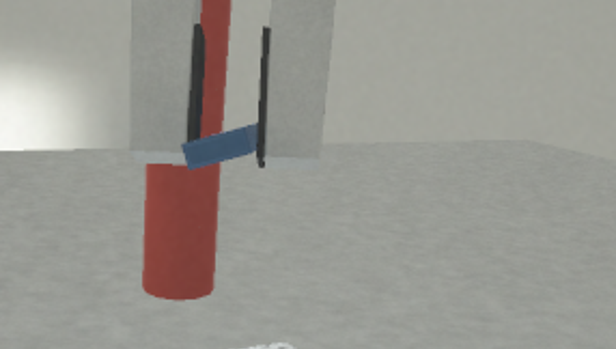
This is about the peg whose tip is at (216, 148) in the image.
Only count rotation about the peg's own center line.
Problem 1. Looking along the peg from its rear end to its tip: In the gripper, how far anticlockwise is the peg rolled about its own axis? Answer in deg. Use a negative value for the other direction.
-17.6
